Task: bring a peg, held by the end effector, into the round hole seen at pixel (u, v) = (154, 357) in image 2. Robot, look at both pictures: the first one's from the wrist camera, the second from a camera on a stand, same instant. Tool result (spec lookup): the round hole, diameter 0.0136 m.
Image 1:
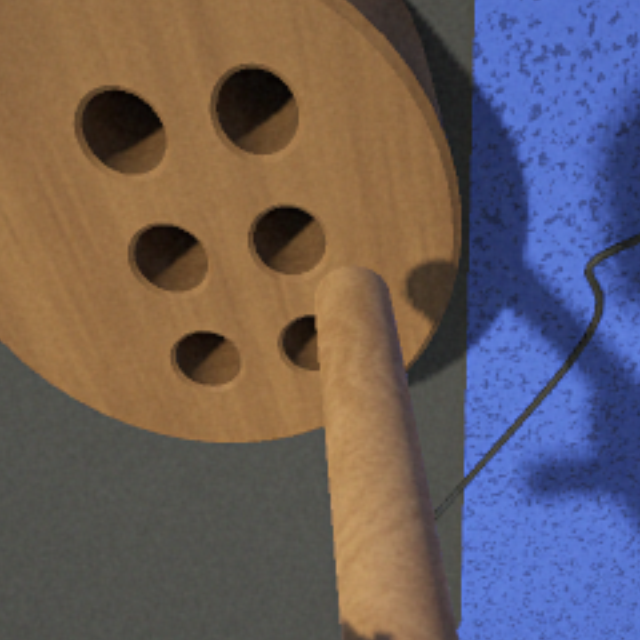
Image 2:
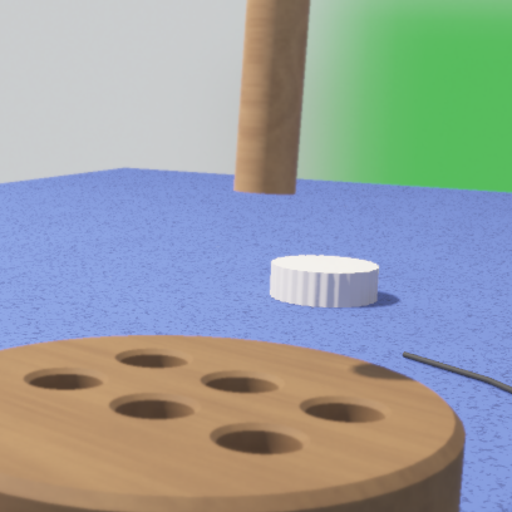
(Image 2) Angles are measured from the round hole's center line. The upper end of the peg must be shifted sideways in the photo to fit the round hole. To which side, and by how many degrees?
Left, 2°

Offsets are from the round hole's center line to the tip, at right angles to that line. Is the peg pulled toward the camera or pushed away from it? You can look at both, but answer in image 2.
pulled

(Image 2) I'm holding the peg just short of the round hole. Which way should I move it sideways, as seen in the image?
Left.

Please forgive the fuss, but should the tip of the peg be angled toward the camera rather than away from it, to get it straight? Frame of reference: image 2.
No
